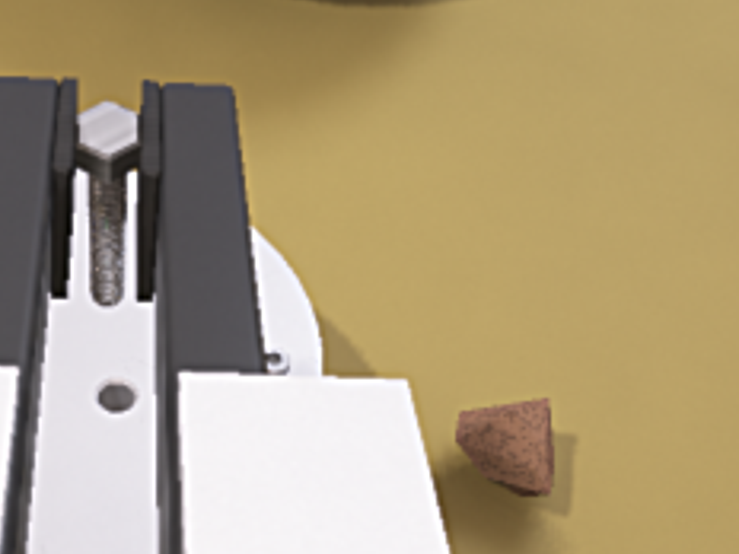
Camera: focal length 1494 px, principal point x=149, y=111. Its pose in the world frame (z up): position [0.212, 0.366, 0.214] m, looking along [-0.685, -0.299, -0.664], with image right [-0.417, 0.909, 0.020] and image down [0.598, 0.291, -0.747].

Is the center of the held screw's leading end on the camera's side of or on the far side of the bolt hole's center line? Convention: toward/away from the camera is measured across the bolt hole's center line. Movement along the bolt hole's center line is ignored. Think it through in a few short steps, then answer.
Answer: Tip at x=107, y=293, bolt hole at x=116, y=395
Gap along the axis ≈ 27.9 mm
Pushed straight in, it lands at x=107, y=417
Its miss has a component of 21.8 px towards the camera
Scale that way ≈ 5.38 px/mm
Offset = 21.8 / 5.38 = 4.1 mm
Answer: camera's side
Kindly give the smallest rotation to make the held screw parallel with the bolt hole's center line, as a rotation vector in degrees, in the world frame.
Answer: [5, -10, 0]
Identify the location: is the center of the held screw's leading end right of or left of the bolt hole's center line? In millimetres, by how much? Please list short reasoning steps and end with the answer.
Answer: Tip at x=107, y=293, bolt hole at x=116, y=395
Gap along the axis ≈ 27.9 mm
Pushed straight in, it lands at x=107, y=417
Its miss has a component of 9.2 px left
Scale that way ≈ 6.63 px/mm
Offset = 9.2 / 6.63 = 1.4 mm
Answer: left, 1.4 mm
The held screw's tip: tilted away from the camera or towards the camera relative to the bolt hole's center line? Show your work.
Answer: If it were straight, the held screw would be seen about 41° from end-on
It's seen about 31° from end-on
Its top leans 41 - 31 = 10° towards the camera, so its tip points away from the camera
Answer: away
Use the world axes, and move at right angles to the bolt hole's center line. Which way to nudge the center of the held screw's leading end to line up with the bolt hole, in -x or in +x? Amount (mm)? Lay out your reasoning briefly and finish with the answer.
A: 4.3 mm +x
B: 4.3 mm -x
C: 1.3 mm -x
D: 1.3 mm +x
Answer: Move right ≈ 1.4 mm, along [-0.43, 0.90, 0.00]
Move away from the camera ≈ 4.1 mm, along [-0.90, -0.43, 0.00]
x: 1.4 × -0.43 + 4.1 × -0.9 = -4.3 mm
Answer: B
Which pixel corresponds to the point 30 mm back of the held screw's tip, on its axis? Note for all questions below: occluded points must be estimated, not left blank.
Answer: x=107, y=167
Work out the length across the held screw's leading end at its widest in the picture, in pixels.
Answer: 35 px
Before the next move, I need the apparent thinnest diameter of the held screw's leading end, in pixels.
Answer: 30 px
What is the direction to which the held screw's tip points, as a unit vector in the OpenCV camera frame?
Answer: [-0.02, 0.61, 0.79]
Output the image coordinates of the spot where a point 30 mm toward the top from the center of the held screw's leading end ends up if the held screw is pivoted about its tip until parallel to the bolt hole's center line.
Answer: x=107, y=132
